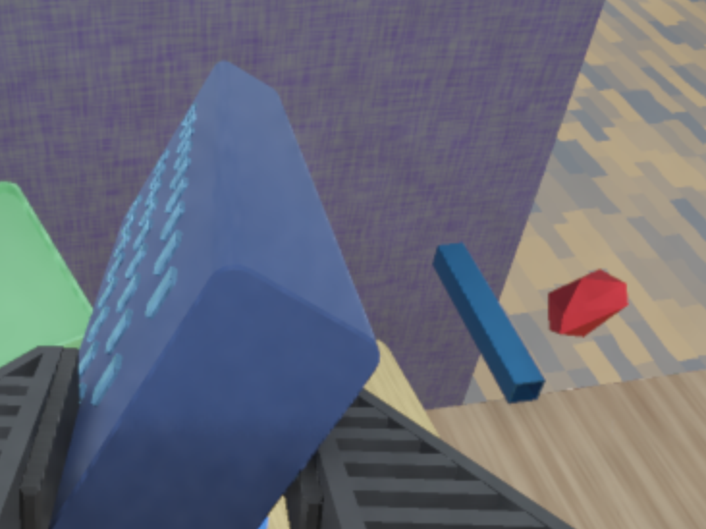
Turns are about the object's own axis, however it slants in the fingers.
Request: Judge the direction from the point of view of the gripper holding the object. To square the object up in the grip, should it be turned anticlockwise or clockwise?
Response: anticlockwise

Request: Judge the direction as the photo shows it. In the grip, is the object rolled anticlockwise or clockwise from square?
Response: clockwise

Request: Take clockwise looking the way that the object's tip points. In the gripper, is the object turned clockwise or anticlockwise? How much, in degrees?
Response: clockwise, 28 deg
